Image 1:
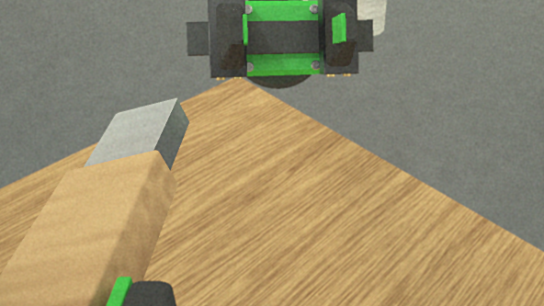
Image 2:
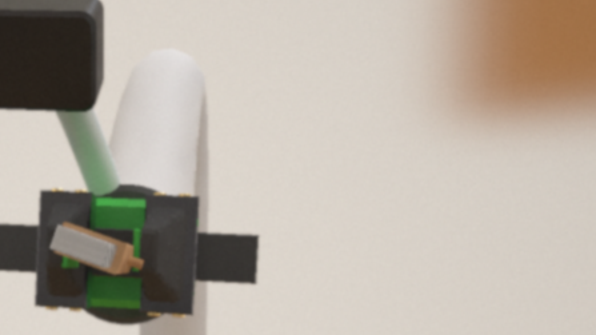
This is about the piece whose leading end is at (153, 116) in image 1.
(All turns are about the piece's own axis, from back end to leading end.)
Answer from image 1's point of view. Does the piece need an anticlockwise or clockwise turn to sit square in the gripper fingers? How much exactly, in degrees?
clockwise, 17 degrees

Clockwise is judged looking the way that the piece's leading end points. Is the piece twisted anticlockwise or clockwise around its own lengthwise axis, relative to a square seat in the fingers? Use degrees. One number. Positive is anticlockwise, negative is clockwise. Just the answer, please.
17

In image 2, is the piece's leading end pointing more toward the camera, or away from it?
toward
